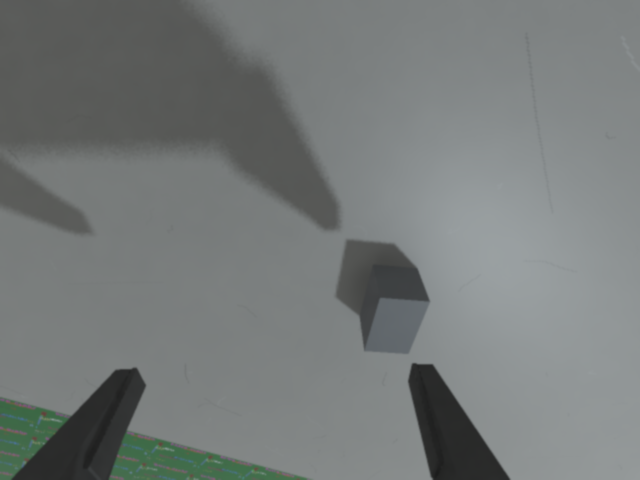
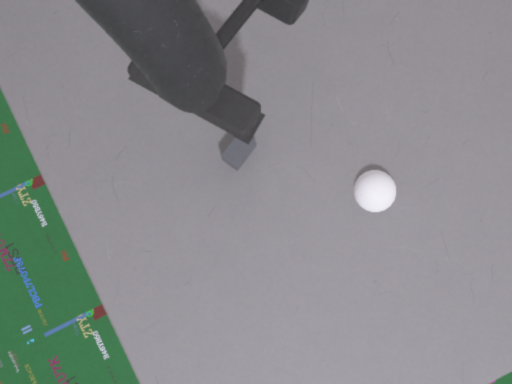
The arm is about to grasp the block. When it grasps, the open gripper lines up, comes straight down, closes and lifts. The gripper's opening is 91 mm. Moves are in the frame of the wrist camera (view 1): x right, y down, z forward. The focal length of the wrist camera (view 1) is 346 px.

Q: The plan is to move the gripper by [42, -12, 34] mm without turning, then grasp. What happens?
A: It's held firmly, and lifts cleanly.

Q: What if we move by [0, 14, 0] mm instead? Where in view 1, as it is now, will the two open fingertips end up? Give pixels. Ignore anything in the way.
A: [142, 416] and [409, 412]

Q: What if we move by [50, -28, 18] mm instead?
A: [293, 287] and [525, 283]

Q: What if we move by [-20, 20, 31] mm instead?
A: [132, 394] and [344, 390]

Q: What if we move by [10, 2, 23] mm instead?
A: [197, 359] and [420, 355]

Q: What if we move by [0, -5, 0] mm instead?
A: [142, 361] and [410, 357]
